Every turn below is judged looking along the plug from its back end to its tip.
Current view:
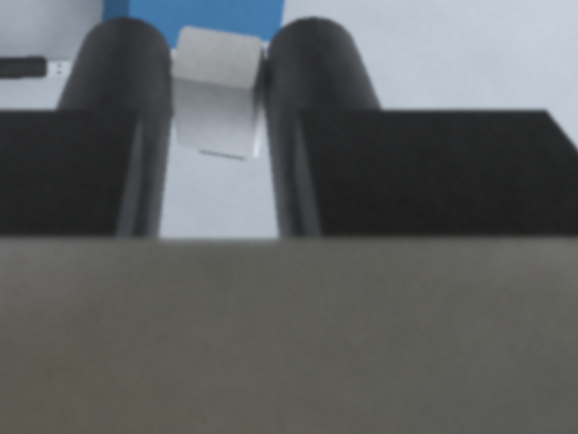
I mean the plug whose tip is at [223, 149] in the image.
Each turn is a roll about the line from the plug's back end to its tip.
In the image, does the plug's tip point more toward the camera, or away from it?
Away
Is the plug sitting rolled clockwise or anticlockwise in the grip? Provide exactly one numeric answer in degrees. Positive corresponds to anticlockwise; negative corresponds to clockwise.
-11
